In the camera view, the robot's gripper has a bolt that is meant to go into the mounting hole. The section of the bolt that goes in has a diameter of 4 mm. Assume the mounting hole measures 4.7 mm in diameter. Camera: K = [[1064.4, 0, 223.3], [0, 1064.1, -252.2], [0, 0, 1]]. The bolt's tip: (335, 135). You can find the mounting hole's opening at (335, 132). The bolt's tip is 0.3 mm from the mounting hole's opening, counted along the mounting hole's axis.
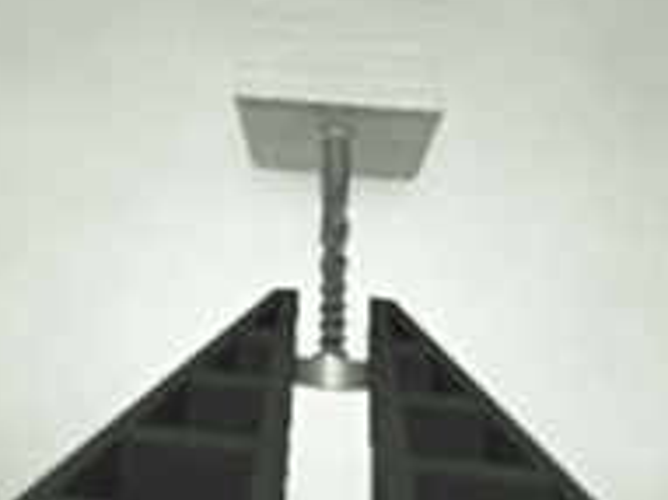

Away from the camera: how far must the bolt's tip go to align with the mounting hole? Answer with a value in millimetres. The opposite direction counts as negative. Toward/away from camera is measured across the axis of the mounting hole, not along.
0.0
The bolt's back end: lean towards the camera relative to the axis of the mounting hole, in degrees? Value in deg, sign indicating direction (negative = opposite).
-4.6
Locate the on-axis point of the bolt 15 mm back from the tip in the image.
(333, 281)
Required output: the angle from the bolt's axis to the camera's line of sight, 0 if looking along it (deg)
82.4
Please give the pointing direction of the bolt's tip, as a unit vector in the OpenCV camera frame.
[0.07, -0.89, 0.46]
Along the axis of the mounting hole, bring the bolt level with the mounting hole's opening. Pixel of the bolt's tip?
(336, 132)
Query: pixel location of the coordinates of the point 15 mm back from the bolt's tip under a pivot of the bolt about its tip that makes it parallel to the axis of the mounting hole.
(330, 280)
